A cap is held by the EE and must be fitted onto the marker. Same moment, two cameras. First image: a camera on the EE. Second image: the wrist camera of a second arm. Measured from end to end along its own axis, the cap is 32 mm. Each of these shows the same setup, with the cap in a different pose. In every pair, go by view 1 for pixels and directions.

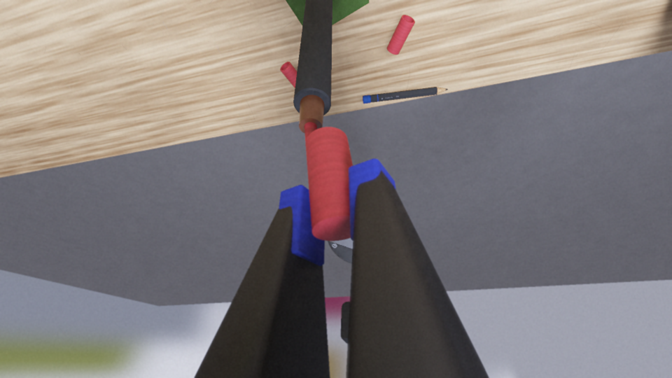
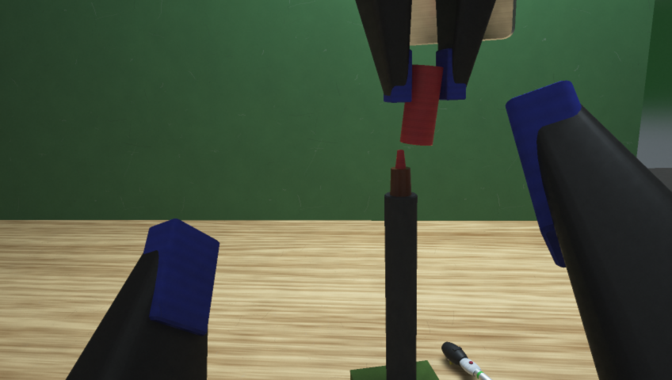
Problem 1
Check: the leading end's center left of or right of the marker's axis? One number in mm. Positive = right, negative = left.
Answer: +5.8
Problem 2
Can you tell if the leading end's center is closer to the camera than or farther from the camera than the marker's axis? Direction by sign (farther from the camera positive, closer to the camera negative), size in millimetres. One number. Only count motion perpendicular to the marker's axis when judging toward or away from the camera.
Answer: -3.7
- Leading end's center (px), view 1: [326, 142]
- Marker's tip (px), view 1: [309, 143]
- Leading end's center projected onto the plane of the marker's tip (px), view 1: [326, 136]
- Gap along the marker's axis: 2.6 mm

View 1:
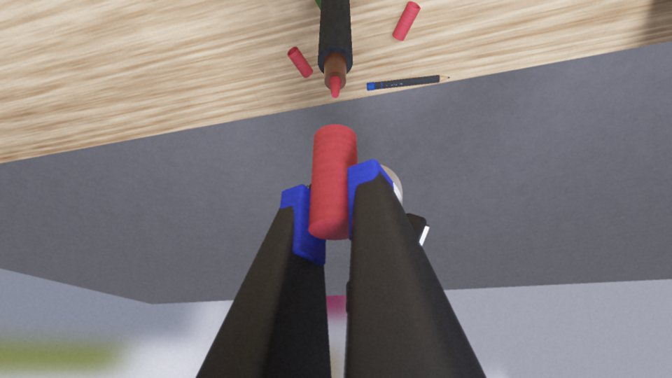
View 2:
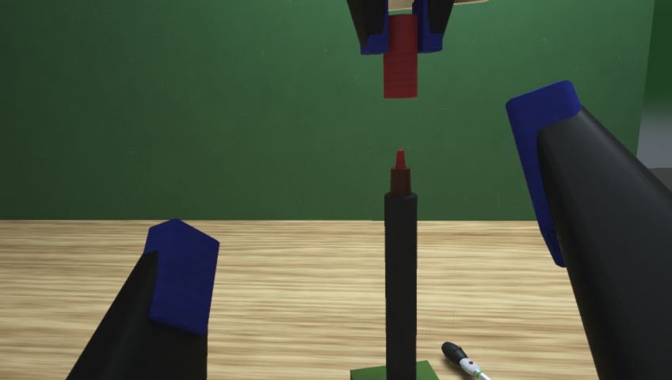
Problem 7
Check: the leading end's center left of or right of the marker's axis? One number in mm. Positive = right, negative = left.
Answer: 0.0
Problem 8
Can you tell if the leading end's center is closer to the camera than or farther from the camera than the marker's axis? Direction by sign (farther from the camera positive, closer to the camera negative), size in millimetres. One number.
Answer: 0.0
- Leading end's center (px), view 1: [335, 139]
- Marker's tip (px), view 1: [335, 94]
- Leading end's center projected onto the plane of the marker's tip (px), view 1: [335, 94]
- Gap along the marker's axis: 22.1 mm

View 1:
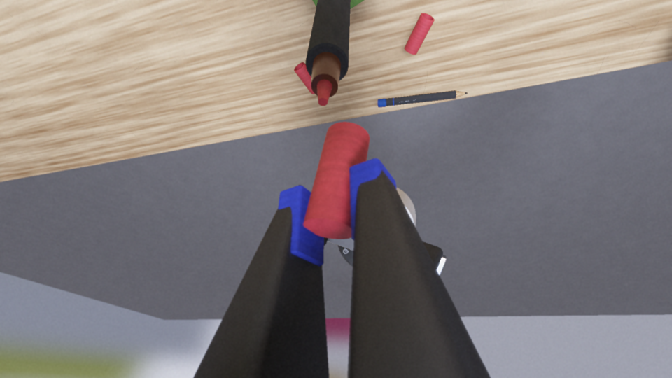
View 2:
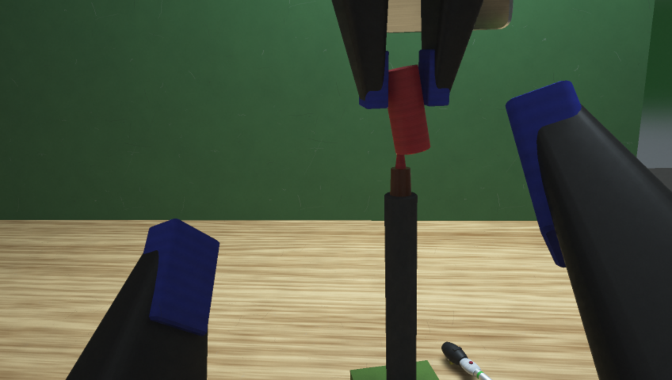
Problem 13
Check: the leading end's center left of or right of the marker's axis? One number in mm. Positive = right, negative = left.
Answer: +8.5
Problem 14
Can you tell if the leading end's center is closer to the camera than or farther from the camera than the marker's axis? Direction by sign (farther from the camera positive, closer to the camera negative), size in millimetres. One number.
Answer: +11.2
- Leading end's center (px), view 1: [348, 136]
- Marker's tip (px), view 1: [322, 102]
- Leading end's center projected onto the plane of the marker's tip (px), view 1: [348, 132]
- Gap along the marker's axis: 1.9 mm

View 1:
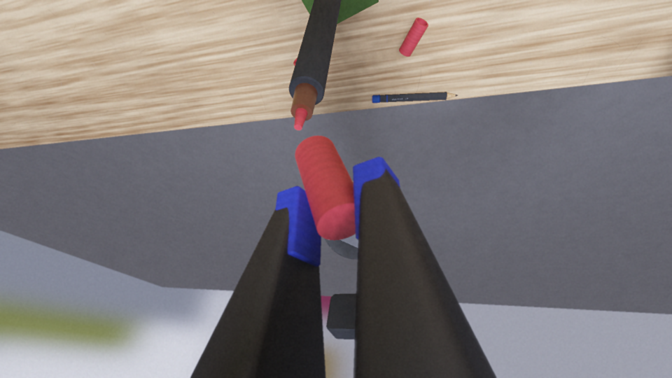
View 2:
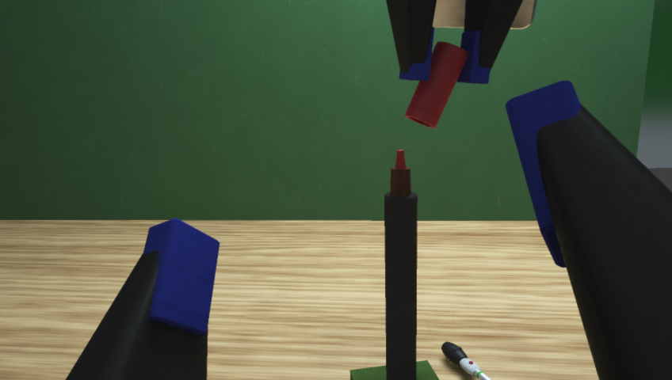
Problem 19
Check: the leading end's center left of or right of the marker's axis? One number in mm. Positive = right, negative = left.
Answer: +7.7
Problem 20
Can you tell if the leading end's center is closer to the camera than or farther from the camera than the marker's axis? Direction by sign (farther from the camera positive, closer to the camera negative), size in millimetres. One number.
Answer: -2.4
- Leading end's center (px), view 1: [315, 153]
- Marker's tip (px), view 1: [298, 127]
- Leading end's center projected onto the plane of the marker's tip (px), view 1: [319, 127]
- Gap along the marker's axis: 12.0 mm

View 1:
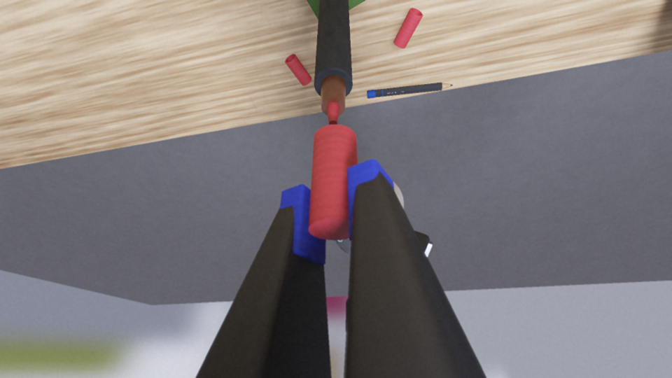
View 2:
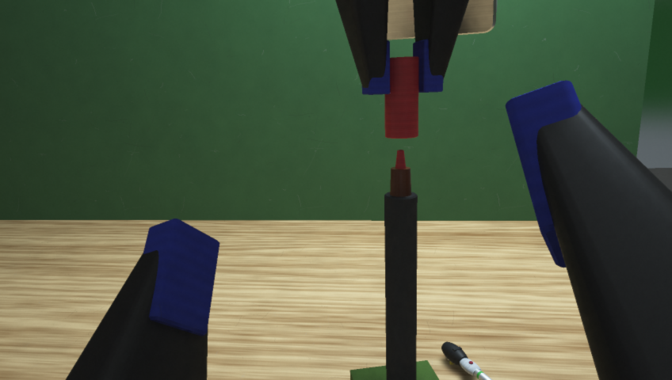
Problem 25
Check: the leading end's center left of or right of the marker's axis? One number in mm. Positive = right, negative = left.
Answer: +0.7
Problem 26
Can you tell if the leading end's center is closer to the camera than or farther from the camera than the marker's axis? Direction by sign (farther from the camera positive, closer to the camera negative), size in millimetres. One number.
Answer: +1.3
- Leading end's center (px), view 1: [335, 139]
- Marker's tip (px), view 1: [333, 123]
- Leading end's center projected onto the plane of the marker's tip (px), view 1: [335, 126]
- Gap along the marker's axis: 6.0 mm
